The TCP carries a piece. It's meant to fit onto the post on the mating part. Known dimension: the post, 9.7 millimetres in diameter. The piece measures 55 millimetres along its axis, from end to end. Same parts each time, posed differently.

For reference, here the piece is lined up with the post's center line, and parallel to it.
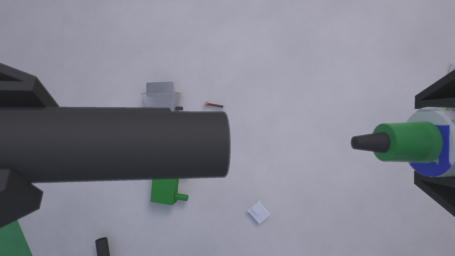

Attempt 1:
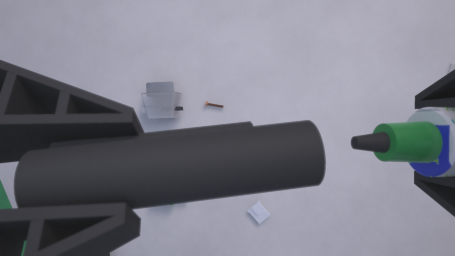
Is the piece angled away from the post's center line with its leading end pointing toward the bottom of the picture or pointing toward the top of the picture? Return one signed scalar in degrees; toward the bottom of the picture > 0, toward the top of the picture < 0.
-6

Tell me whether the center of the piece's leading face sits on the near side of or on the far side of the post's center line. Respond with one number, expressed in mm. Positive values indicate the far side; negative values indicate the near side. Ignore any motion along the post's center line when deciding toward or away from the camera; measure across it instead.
-3

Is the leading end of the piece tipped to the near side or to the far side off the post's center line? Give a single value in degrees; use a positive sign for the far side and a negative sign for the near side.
-5

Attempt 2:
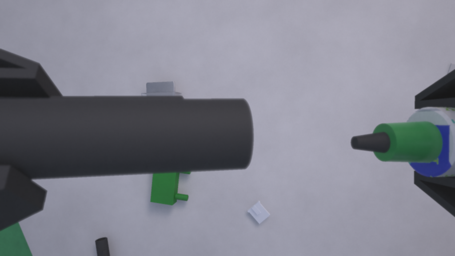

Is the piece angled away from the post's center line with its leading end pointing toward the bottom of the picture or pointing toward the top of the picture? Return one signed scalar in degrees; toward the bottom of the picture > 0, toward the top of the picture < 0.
-1

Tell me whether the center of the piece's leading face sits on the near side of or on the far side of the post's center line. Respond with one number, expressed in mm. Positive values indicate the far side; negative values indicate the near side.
-5

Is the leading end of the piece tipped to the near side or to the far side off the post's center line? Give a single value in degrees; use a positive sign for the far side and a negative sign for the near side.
2

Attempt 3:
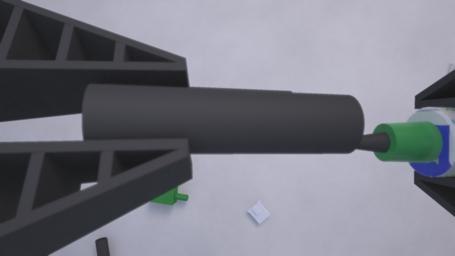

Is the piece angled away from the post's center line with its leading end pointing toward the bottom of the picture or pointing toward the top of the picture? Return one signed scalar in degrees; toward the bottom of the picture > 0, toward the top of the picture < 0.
1

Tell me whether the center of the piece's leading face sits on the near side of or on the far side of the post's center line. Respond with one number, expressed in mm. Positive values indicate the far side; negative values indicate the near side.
2

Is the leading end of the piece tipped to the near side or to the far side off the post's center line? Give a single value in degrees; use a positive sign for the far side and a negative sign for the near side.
2

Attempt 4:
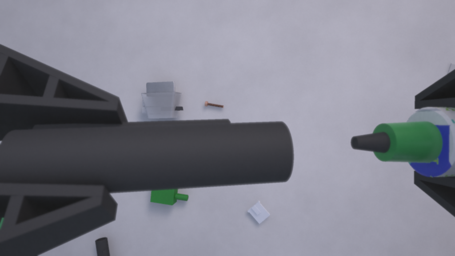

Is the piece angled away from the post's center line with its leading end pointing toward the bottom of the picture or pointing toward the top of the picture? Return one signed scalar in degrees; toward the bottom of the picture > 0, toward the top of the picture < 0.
-2

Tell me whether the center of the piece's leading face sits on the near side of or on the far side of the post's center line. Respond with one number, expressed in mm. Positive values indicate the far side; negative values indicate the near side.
3

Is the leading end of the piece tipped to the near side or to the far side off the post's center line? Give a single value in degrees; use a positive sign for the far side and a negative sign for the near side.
-1

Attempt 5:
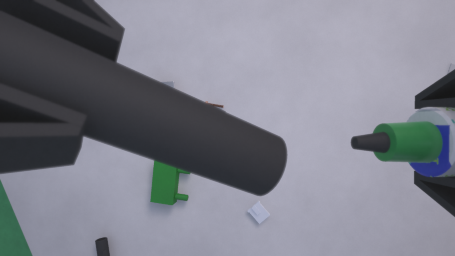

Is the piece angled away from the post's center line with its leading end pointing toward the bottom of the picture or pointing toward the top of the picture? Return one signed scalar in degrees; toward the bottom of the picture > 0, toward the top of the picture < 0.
20

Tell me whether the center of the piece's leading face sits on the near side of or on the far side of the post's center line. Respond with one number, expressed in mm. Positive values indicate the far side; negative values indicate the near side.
1

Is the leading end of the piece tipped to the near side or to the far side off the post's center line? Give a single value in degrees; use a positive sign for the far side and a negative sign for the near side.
17

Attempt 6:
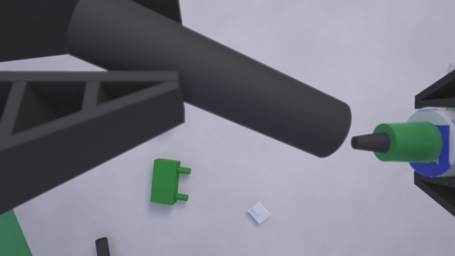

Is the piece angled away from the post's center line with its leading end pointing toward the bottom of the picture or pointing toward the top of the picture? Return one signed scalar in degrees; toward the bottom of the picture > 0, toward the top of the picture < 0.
21

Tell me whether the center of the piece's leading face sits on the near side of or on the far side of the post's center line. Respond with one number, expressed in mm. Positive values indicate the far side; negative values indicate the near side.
2

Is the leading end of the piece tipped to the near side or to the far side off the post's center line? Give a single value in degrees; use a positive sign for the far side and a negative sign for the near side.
7

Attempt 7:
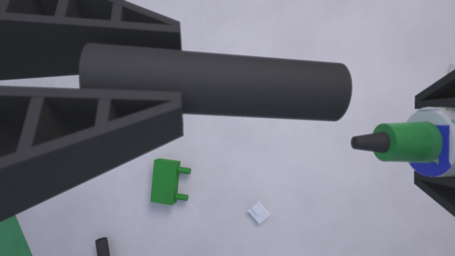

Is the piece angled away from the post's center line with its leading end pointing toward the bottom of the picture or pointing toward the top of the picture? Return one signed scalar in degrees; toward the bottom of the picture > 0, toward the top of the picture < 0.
3

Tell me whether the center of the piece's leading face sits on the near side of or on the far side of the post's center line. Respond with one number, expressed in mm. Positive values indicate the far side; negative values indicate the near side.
4

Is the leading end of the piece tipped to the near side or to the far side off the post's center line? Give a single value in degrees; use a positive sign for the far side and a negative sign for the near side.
-1
